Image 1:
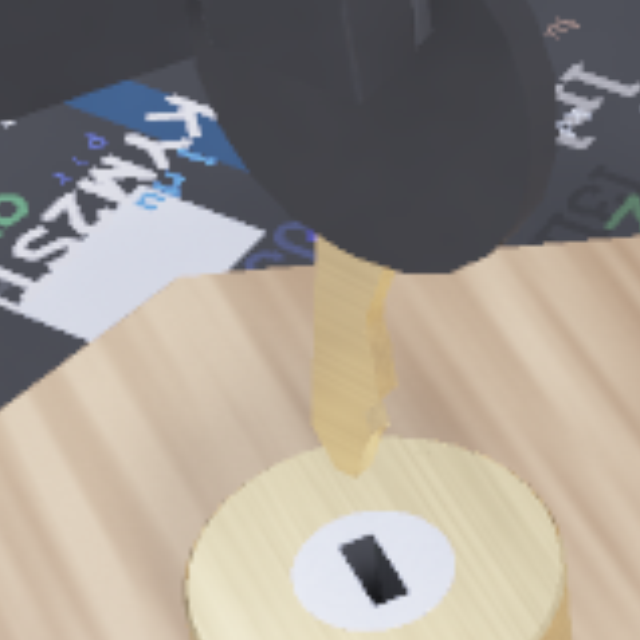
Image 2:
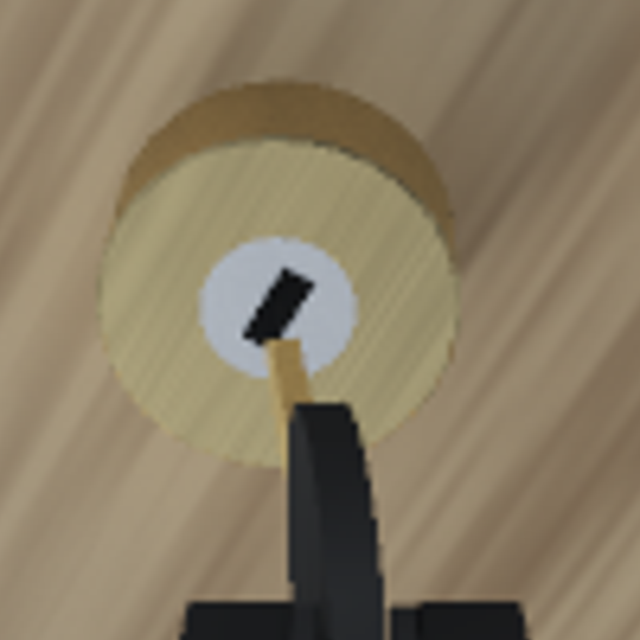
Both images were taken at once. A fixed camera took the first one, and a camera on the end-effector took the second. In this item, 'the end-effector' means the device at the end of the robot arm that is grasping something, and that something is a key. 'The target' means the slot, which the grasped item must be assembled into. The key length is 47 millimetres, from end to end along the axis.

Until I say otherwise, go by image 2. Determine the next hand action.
Tilt the key's back end 8° left and 4° closer to the camera, pivoting on its tip. Roll it 30° clockwise, as seen from its back end. Move the key 1.0 mm farther from the camera. Then push it straight in.
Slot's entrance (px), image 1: [373, 570]
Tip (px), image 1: [353, 465]
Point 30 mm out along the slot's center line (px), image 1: [328, 265]
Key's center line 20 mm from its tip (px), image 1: [362, 243]
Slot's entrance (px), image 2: [278, 309]
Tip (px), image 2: [280, 354]
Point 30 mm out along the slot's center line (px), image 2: [263, 498]
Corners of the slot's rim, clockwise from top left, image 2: [283, 265], [316, 282], [272, 353], [240, 336]
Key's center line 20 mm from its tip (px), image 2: [310, 504]
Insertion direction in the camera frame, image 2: [0.00, -0.45, 0.89]
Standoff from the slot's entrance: 10.1 mm
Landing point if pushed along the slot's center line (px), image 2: [284, 298]
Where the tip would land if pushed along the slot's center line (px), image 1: [367, 560]

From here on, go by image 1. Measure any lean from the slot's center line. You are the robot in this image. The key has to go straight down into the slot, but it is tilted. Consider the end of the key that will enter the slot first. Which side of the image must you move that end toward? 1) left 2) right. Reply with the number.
2
